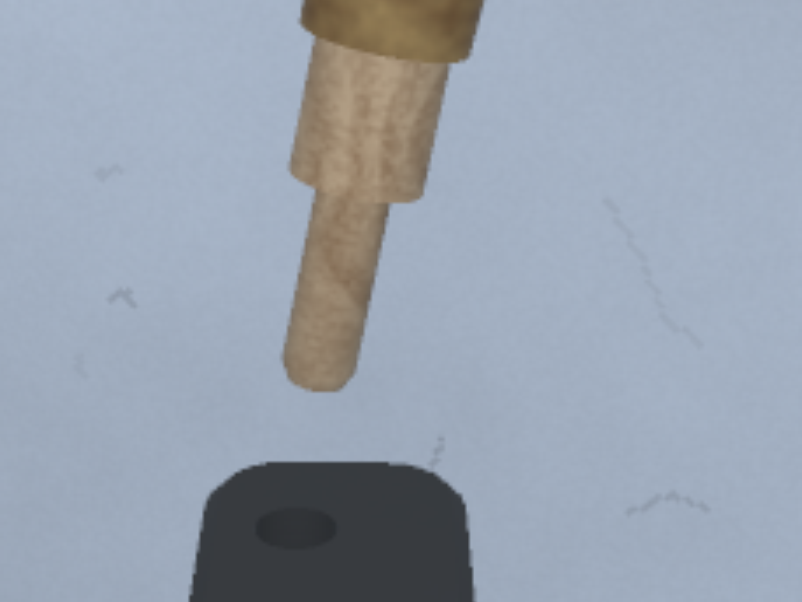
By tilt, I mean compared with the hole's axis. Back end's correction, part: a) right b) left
b
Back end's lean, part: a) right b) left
a
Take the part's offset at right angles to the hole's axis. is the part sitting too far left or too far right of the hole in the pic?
too far right
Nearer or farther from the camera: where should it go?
nearer
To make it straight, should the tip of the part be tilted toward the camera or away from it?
The tip should be tilted 3° away from the camera.
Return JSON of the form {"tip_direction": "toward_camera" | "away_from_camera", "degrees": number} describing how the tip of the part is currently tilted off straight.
{"tip_direction": "toward_camera", "degrees": 3}
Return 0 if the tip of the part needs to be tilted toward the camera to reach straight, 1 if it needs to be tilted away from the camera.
1
